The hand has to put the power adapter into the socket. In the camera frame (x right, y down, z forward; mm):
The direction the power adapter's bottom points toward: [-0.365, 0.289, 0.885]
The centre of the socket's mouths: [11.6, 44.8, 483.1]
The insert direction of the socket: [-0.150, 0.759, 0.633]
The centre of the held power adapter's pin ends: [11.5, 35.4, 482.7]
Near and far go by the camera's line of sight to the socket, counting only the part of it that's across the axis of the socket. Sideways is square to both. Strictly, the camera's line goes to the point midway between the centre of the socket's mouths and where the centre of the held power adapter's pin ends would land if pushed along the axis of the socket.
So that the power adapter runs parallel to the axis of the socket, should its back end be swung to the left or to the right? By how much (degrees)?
Left, 19°
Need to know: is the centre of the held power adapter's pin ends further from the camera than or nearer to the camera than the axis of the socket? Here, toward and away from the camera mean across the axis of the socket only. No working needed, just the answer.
Further
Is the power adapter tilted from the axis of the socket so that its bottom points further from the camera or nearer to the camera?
Further
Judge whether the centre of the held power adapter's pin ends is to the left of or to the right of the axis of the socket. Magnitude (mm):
Left, 2.3 mm
